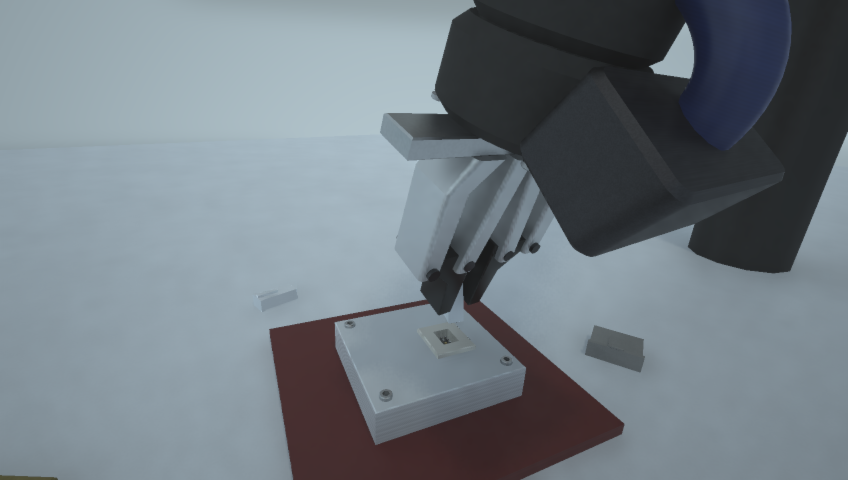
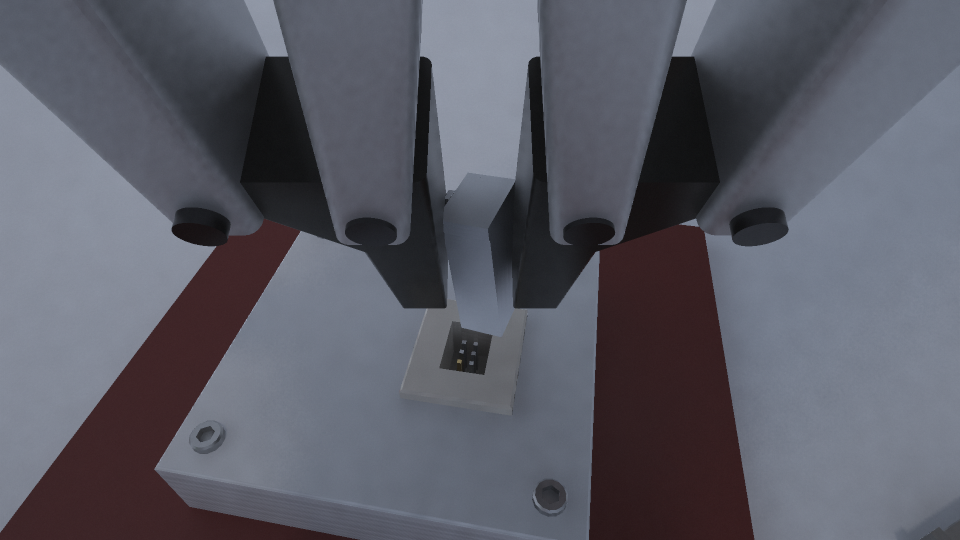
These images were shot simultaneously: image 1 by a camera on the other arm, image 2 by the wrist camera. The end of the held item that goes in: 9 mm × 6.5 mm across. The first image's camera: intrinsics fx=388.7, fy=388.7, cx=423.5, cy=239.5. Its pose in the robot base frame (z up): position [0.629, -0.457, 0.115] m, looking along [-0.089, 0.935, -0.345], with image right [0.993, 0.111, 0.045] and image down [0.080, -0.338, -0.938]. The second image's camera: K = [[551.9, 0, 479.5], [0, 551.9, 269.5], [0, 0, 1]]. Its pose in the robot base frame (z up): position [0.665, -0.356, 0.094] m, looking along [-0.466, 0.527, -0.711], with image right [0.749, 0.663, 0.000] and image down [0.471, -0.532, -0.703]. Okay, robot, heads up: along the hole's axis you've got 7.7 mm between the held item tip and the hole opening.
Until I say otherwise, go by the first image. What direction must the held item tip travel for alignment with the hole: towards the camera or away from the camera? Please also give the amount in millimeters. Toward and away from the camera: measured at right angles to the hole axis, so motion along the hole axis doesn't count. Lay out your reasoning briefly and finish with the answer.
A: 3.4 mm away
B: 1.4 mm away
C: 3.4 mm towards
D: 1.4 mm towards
The first image: tip at (452, 316), hole at (445, 336)
The second image: tip at (492, 312), hole at (467, 346)
Let g be the gap along the axis, d the offset away from the first image's camera, and s the offset to the right in the first image
s ≈ 2.3 mm
In the first image it looks 8.2 mm out along the axis: 0.83 g + 0.56 d = 8.2
In the second image it looks 4.0 mm across the axis (right is positive): 0.68 d + 0.73 s = 4.0
Solving: g = 7.6 mm, d = 3.4 mm
Final answer: C
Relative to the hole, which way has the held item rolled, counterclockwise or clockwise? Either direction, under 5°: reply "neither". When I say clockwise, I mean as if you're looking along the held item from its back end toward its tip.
Clockwise
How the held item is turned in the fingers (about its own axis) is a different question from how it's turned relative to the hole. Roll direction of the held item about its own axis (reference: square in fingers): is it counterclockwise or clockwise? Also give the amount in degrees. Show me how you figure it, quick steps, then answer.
Across its tip, its midline runs from (445, 318) to (460, 315)
Square in the fingers, that would run from (446, 319) to (458, 314)
So it's rolled about 22° clockwise
Final answer: Clockwise, 22°
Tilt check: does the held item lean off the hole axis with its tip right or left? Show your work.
Tip at (452, 316)
10 mm back along its center line: (452, 296)
If it were straight, that would be at (454, 296)
The difference has a component of 2.3 px left
At about 2.42 px/mm, that's 2.3 / 2.42 = 1.0 mm
Its back end leans asin(1.0 / 10) = 6° that way, so its tip points right
Final answer: Right
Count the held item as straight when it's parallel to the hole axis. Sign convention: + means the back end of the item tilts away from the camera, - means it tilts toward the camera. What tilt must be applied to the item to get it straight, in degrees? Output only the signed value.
+3
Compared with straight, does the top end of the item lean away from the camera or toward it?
toward
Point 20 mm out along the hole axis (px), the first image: (449, 294)
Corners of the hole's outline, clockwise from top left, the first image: (433, 332), (447, 328), (459, 340), (443, 344)
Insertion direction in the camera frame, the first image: [-0.04, 0.94, 0.34]
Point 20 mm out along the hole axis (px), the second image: (465, 259)
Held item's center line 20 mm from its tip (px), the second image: (478, 210)
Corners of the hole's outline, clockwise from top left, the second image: (452, 321), (494, 327), (484, 375), (439, 368)
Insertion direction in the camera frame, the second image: [0.00, 0.70, 0.71]
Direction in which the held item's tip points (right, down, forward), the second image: [0.10, 0.72, 0.69]
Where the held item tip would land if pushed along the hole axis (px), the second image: (491, 342)
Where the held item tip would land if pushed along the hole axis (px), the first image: (451, 332)
